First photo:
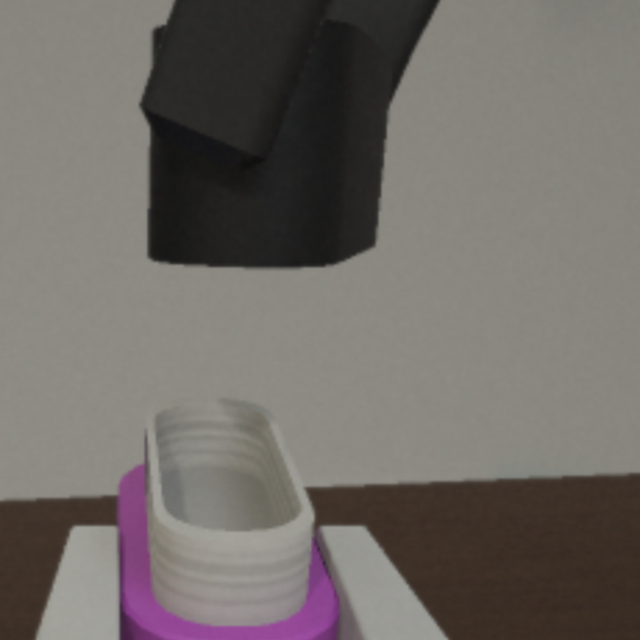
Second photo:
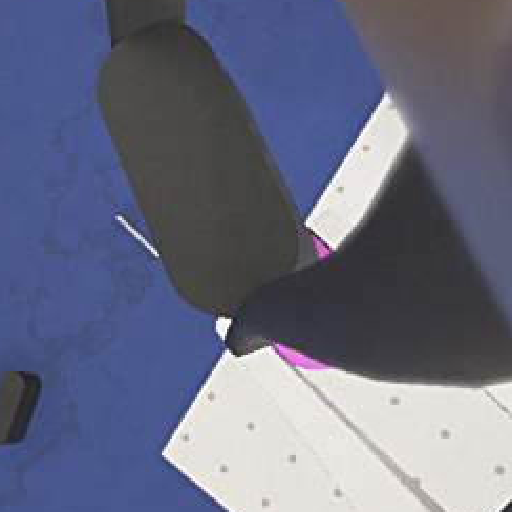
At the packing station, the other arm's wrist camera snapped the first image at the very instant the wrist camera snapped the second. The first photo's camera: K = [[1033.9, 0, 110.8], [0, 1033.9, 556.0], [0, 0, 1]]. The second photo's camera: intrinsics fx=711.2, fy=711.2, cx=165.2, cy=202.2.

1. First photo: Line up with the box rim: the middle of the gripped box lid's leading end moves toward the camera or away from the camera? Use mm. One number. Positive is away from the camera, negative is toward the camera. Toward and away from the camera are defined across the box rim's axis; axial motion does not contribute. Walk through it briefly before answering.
Leading end at [272, 252], box rim at [220, 458]
Gap along the axis ≈ 23.4 mm
Pushed straight on, it lands at [260, 427]
Its miss has a component of 32.9 px away from the camera
Scale that way ≈ 2.7 px/mm
Offset = 32.9 / 2.7 = 12.2 mm
Answer: -12.2

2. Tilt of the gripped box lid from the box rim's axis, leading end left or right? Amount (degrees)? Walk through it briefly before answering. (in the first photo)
Leading end at [272, 252]
10 mm back along its center line: [277, 167]
If it were straight, that would be at [278, 168]
The difference has a component of 0.5 px left
At about 8.24 px/mm, that's 0.5 / 8.24 = 0.1 mm
Its back end leans asin(0.1 / 10) = 1° that way, so its leading end points right
Answer: Right, 1°

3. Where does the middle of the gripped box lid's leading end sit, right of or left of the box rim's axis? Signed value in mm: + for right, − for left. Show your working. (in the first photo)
Leading end at [272, 252], box rim at [220, 458]
Gap along the axis ≈ 23.4 mm
Pushed straight on, it lands at [260, 427]
Its miss has a component of 37.8 px right
Scale that way ≈ 7.63 px/mm
Offset = 37.8 / 7.63 = 5.0 mm
Answer: +5.0

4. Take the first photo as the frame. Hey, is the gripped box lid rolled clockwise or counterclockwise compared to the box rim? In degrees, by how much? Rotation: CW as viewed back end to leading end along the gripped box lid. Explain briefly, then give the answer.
Across its leading end, its midline runs from [190, 249] to [359, 255]
Matched to the box rim, that would run from [187, 251] to [358, 253]
So it's rolled about 20° clockwise
Answer: Clockwise, 20°

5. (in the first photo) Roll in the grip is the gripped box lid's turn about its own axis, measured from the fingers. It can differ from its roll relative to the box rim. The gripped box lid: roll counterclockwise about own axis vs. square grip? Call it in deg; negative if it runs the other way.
+2

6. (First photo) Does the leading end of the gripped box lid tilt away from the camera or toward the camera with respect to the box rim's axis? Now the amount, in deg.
Toward, 7°

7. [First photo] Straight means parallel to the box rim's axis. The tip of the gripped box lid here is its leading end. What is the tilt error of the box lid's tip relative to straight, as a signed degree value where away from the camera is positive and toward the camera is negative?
-7°
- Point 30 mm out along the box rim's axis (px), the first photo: [233, 212]
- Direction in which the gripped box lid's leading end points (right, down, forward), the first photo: [-0.01, 0.94, 0.35]
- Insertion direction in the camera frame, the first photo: [0.00, 0.89, 0.46]
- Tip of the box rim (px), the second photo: [261, 263]
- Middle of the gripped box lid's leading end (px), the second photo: [226, 192]
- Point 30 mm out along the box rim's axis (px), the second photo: [240, 257]
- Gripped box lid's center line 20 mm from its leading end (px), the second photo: [195, 165]
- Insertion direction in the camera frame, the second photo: [0.26, 0.12, 0.96]
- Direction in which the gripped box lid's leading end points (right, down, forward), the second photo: [0.33, 0.21, 0.92]
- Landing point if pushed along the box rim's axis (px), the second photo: [245, 206]

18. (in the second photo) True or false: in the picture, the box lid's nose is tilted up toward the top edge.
False

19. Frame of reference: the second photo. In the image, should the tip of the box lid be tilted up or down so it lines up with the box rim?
up

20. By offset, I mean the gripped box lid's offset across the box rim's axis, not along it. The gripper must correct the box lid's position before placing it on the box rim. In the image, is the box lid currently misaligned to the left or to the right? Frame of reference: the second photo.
To the left

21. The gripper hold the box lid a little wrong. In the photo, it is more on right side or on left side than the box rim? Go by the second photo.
Left side
